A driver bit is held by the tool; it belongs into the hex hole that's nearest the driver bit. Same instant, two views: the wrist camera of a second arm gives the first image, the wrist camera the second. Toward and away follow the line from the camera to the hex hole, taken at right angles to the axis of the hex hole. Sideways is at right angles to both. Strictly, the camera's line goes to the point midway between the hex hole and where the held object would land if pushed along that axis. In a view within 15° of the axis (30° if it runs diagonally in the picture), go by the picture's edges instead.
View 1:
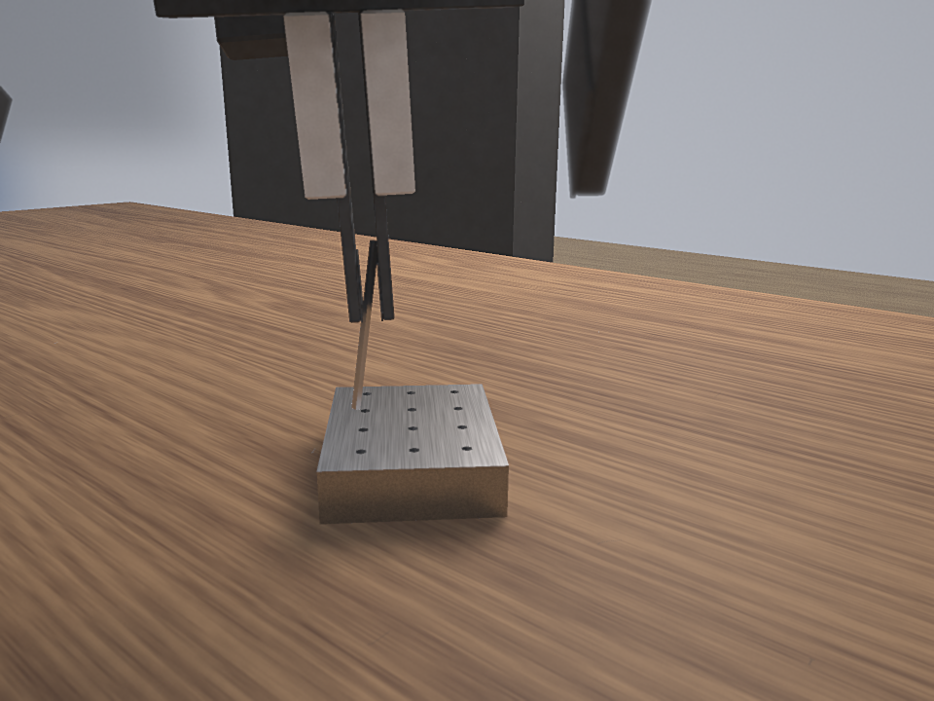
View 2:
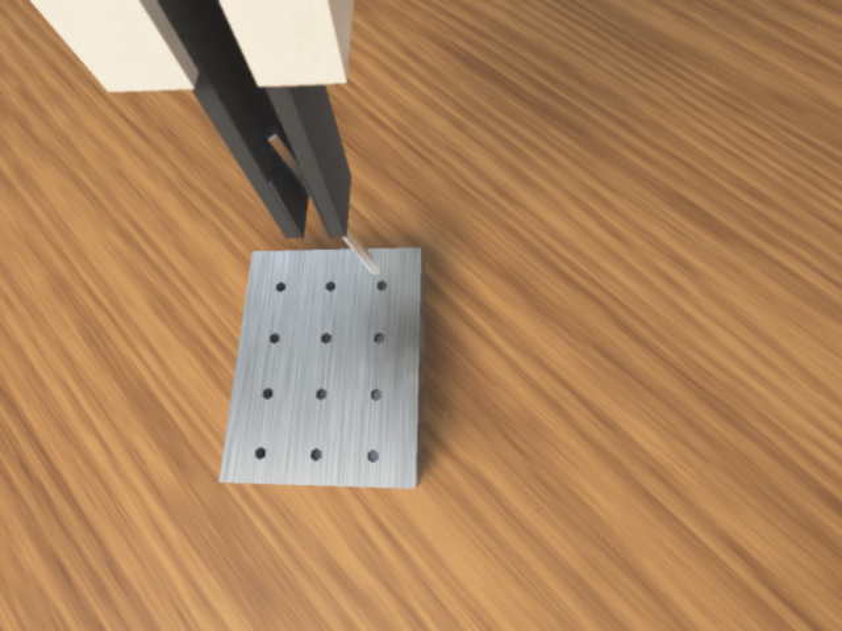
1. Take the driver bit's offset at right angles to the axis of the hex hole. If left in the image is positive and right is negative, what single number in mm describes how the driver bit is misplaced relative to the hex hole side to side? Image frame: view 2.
-0.8 mm
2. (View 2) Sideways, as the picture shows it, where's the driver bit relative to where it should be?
Too far right
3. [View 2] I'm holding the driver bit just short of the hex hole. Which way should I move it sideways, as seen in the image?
Left.
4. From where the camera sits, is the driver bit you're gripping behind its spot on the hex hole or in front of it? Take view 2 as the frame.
In front
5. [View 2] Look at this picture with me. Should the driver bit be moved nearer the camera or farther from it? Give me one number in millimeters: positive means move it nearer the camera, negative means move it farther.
-1.8 mm
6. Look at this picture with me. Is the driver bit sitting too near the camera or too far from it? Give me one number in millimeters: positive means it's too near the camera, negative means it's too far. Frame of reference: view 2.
+1.8 mm
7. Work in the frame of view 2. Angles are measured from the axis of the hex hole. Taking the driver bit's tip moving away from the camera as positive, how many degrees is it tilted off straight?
-7°
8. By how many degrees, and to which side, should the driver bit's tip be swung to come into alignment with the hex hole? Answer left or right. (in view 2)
5 degrees, left
